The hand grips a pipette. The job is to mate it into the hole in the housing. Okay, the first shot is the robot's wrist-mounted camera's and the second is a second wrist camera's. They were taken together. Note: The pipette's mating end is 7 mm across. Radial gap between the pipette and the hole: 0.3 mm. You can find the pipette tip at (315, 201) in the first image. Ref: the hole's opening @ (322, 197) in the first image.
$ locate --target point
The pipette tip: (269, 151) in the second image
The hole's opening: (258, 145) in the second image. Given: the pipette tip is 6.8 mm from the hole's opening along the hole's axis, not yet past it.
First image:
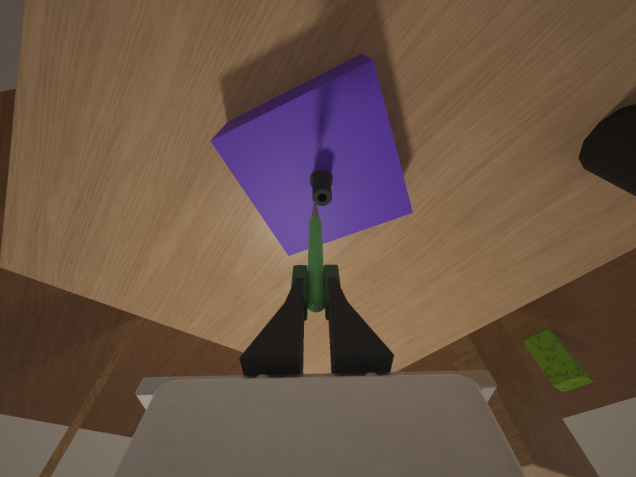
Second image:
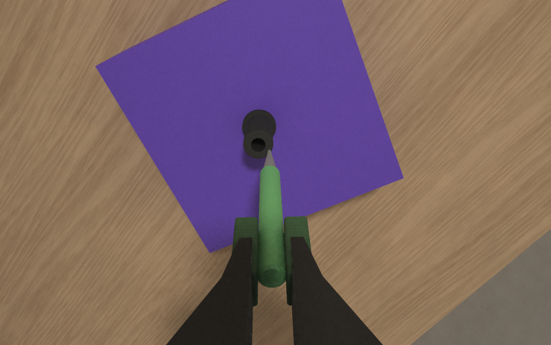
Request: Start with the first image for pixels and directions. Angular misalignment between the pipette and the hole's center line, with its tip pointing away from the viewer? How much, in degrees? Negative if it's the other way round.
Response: 0.0

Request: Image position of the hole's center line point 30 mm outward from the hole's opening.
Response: (323, 219)

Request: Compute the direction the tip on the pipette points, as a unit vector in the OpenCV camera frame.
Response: [-0.01, -0.62, 0.79]

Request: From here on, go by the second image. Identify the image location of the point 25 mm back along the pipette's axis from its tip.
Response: (269, 171)

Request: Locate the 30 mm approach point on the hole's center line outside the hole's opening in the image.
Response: (256, 169)

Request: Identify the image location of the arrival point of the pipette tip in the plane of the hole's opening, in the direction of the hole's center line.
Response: (269, 146)

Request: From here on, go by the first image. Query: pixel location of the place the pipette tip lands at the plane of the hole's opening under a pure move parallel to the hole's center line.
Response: (314, 197)

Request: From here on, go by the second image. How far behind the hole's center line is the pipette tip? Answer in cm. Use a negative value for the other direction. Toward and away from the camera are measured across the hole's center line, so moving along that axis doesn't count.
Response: 0.04
